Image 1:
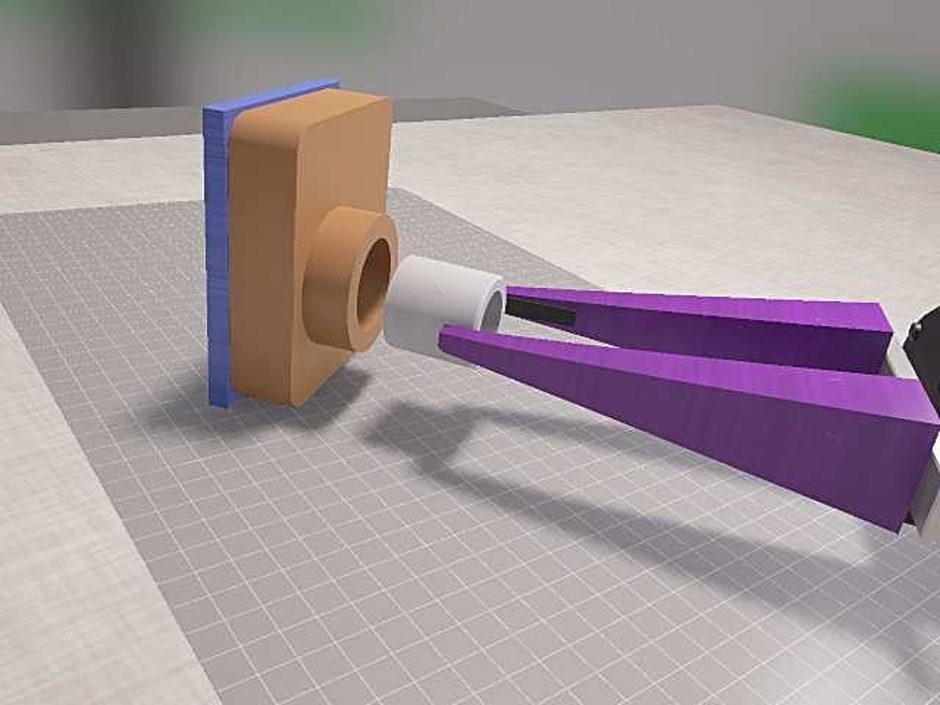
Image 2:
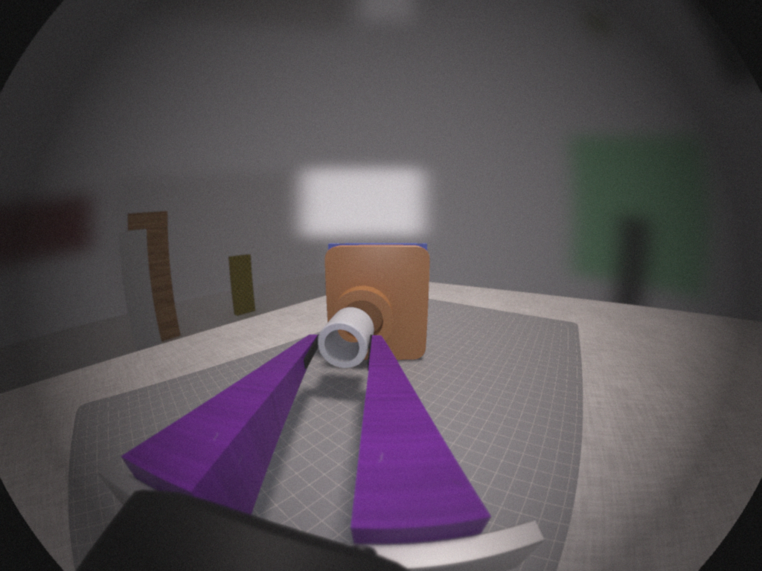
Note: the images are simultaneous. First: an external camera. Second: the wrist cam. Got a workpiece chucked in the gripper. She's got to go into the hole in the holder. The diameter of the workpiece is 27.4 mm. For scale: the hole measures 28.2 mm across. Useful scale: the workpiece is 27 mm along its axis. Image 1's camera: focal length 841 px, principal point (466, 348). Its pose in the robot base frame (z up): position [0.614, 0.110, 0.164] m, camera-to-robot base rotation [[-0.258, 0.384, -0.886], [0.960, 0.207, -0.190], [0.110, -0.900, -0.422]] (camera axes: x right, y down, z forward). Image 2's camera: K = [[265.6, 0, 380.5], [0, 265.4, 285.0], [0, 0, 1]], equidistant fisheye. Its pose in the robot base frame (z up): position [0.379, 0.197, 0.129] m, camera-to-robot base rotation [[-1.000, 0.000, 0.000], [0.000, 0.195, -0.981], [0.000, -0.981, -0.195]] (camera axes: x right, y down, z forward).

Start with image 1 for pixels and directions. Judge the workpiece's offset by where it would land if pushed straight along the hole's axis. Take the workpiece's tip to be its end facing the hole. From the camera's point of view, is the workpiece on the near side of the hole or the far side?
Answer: The near side.
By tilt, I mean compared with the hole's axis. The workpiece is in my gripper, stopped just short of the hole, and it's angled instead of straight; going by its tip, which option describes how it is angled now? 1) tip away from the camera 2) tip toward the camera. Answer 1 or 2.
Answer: 1
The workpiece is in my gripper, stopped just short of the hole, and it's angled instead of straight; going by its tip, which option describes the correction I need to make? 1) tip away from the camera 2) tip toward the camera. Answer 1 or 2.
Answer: 2
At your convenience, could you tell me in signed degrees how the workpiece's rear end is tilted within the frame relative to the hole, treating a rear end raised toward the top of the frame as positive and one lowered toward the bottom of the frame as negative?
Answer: -2°
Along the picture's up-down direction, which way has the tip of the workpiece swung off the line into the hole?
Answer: Upward
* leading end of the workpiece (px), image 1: (403, 301)
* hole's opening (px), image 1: (374, 284)
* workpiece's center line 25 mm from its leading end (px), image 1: (483, 321)
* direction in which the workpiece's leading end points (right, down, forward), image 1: [-0.93, -0.25, 0.28]
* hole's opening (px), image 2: (361, 321)
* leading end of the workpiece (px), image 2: (352, 328)
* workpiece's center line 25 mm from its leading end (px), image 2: (342, 344)
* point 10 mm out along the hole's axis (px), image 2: (360, 326)
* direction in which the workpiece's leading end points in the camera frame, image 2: [0.10, -0.20, 0.98]
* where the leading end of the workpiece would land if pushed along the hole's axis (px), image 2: (353, 322)
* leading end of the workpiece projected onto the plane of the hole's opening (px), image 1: (367, 293)
